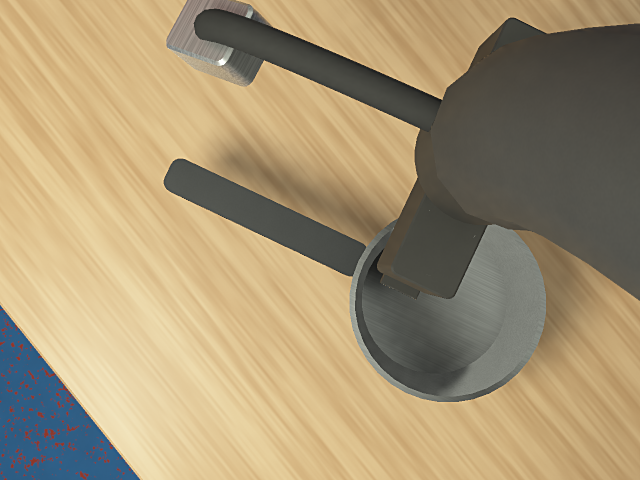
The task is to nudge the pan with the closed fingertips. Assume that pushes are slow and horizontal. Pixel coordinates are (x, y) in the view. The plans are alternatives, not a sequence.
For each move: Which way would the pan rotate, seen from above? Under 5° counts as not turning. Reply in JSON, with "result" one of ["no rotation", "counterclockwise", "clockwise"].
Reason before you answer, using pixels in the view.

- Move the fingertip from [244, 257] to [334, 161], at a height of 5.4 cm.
Center of mass: [426, 295]
Looking along the push, its line passes 10.1 cm left of the center of mass.
Pushing on the left turns it clockwise.
Answer: {"result": "clockwise"}

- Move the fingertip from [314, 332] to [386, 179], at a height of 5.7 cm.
Center of mass: [426, 295]
Looking along the push, its line passes 5.6 cm left of the center of mass.
Pushing on the left turns it clockwise.
Answer: {"result": "clockwise"}
